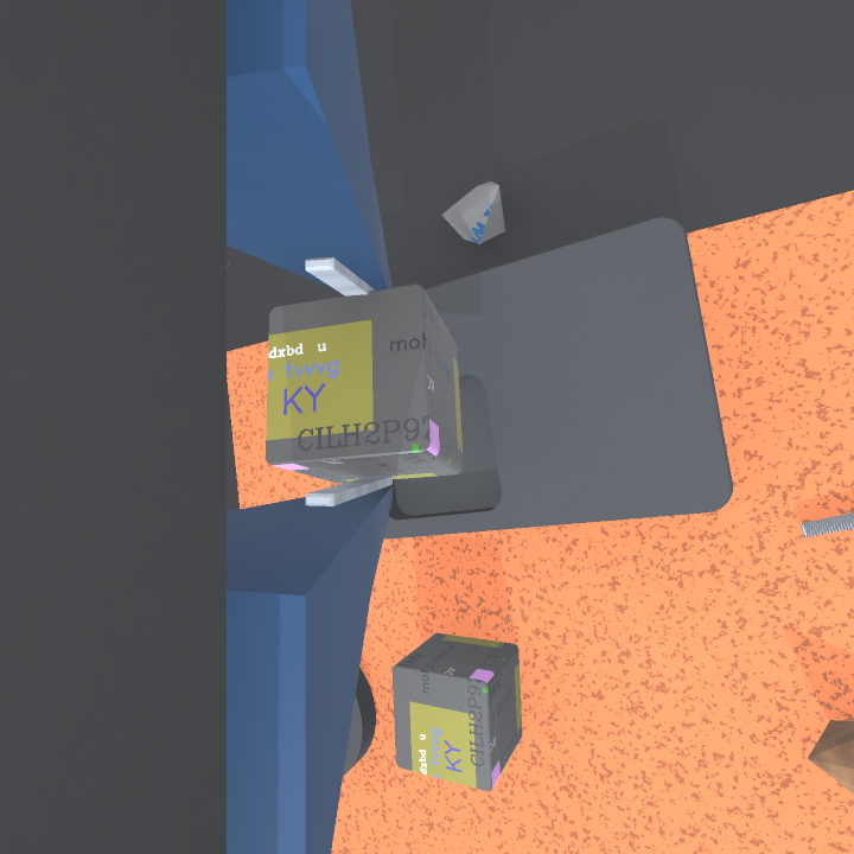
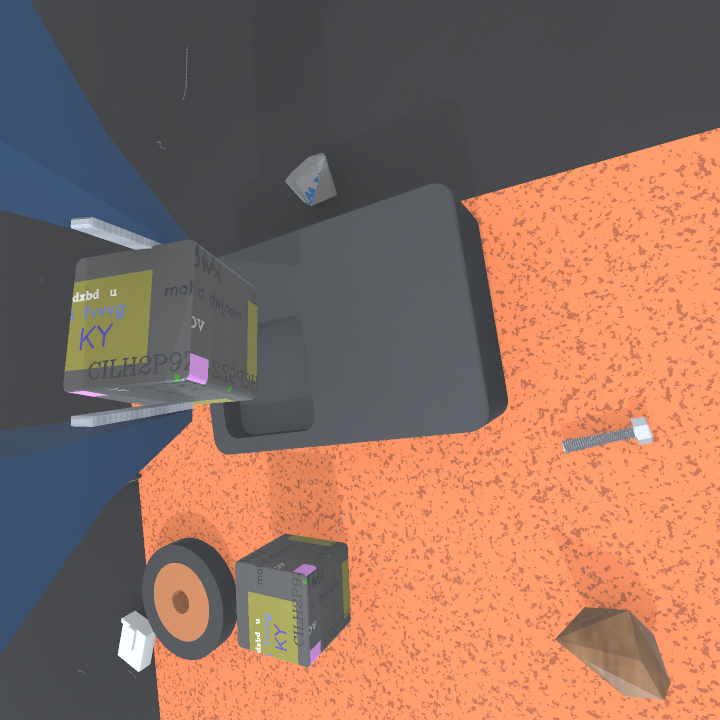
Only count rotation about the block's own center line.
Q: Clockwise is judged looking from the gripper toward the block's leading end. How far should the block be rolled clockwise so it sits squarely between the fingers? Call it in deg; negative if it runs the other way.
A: 6

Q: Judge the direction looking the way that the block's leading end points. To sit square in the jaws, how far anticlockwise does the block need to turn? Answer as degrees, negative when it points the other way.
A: -6

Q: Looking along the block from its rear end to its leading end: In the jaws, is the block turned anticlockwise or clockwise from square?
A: Anticlockwise
